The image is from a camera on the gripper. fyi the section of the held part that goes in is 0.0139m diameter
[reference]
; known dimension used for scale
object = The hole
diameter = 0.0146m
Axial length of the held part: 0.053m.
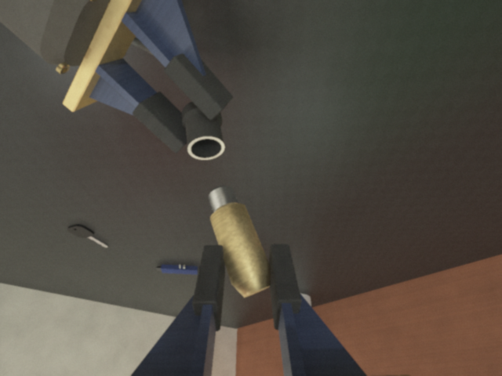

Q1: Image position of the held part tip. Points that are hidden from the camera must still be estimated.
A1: (219, 190)
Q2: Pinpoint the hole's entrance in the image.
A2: (206, 148)
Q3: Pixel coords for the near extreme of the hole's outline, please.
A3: (204, 138)
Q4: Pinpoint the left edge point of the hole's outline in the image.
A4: (191, 150)
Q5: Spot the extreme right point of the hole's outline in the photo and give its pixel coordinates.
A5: (221, 147)
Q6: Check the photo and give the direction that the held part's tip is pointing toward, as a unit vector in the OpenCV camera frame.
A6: [-0.37, -0.82, 0.44]
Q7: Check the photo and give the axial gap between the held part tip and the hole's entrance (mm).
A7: 12.3
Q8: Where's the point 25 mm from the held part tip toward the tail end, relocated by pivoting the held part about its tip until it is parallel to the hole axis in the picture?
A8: (226, 235)
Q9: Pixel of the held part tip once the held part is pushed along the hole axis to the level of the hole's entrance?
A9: (216, 171)
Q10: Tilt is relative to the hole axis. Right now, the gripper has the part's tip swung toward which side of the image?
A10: Left
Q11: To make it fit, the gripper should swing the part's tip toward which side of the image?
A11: Right
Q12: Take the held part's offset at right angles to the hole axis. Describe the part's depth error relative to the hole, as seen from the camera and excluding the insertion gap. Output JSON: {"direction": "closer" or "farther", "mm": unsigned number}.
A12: {"direction": "farther", "mm": 20.9}
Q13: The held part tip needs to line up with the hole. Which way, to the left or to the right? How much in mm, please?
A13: 3.4 mm left
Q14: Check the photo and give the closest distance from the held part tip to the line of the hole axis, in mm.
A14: 21.2
